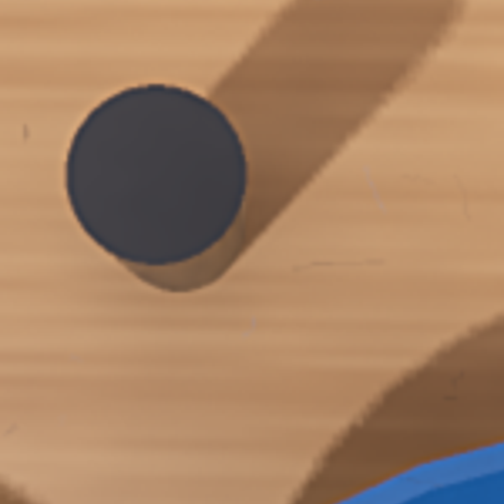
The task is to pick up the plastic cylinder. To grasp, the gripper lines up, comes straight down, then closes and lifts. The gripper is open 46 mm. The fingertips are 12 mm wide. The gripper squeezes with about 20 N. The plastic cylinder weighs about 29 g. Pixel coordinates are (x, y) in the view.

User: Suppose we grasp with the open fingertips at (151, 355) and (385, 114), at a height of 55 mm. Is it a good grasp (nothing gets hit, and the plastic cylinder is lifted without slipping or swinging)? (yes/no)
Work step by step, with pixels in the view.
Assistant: Way in: clear.
The fingers overlap it by 30 mm from their tips.
They only catch its edge, so the first finger pushes it aside.
Answer: no
